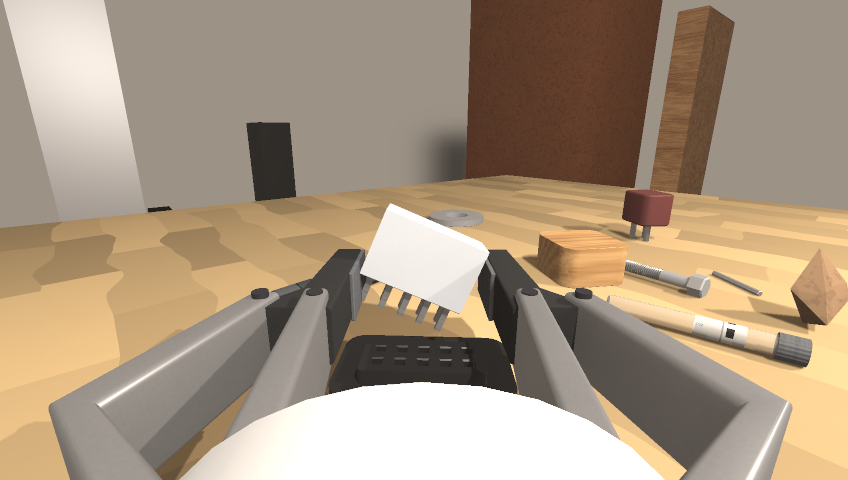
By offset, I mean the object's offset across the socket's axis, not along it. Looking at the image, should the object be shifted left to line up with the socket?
No

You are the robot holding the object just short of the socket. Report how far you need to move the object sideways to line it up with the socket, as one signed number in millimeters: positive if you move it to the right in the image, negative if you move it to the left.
+9 mm

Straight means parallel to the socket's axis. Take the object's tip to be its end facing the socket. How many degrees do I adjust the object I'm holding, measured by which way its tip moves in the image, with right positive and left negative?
24°

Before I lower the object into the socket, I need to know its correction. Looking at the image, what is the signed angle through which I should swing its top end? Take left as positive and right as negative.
24°

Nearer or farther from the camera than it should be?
farther

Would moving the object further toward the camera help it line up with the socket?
Yes

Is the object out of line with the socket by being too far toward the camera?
No

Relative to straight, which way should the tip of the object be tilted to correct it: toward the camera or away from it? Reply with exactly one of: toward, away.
away

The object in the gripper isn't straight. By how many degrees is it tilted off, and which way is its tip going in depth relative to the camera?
3°, tip toward the camera

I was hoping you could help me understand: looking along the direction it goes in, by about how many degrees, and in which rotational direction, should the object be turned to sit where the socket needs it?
3° clockwise

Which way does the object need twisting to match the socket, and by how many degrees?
Clockwise, 3°

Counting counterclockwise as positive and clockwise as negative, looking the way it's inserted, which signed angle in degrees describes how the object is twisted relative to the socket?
3°
